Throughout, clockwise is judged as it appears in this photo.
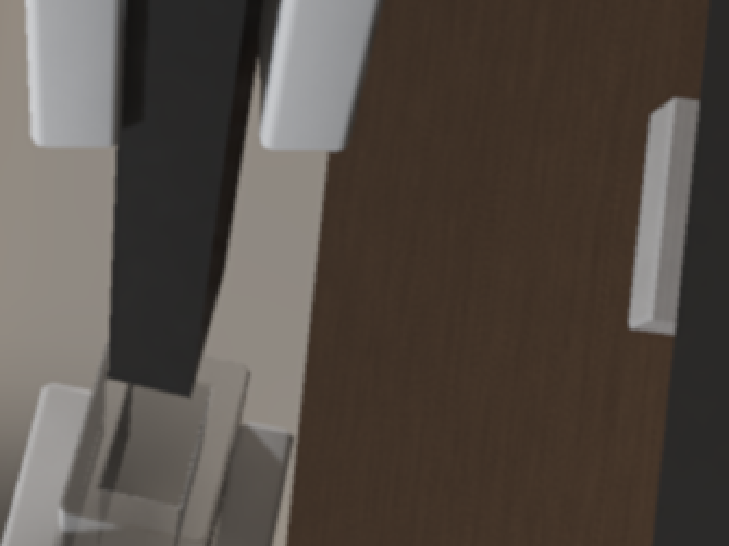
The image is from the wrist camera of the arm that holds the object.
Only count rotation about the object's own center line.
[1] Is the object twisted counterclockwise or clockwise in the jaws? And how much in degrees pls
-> Clockwise, 14 deg
